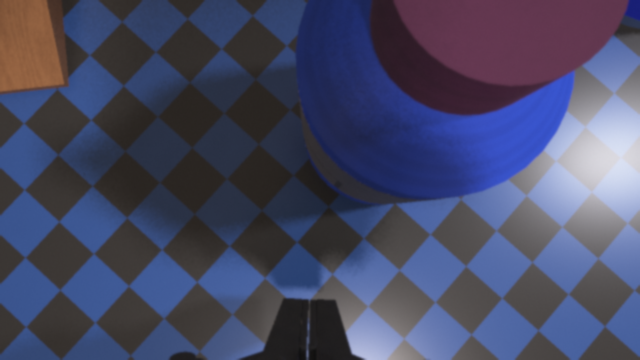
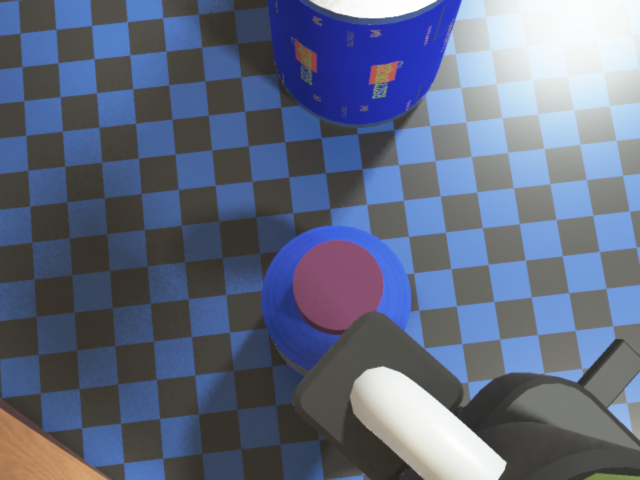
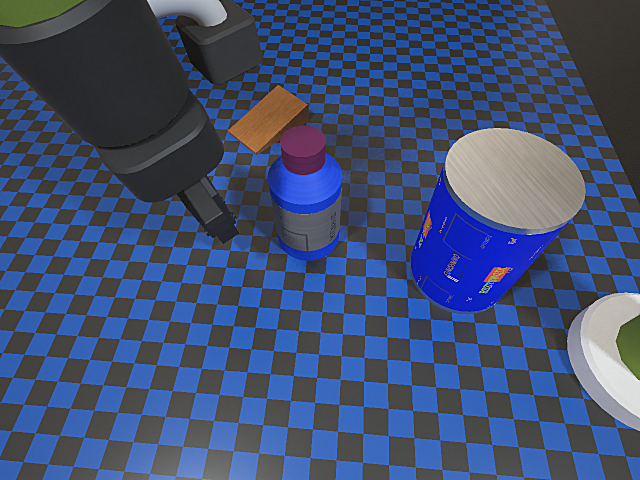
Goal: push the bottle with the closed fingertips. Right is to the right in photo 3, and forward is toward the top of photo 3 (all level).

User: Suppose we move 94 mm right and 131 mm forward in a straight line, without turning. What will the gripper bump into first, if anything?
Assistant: The bottle
